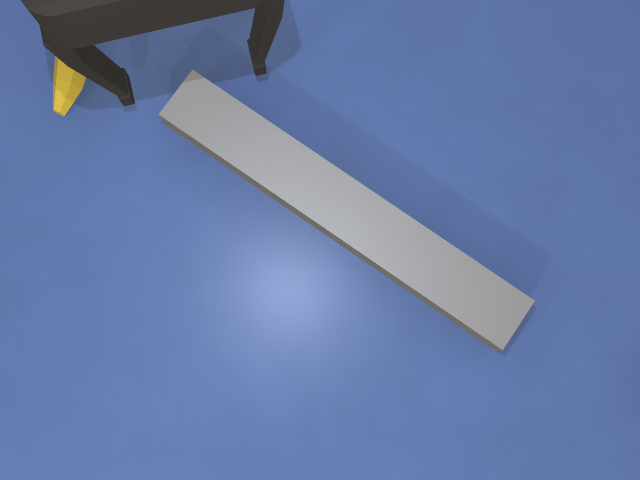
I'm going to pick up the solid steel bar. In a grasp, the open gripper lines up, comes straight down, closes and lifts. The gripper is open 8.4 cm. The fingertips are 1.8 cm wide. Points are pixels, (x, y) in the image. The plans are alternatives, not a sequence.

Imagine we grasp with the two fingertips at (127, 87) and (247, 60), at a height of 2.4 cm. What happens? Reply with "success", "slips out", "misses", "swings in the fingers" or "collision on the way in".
misses

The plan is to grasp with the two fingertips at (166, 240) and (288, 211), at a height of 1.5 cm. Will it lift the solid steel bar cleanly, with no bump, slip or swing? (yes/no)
no
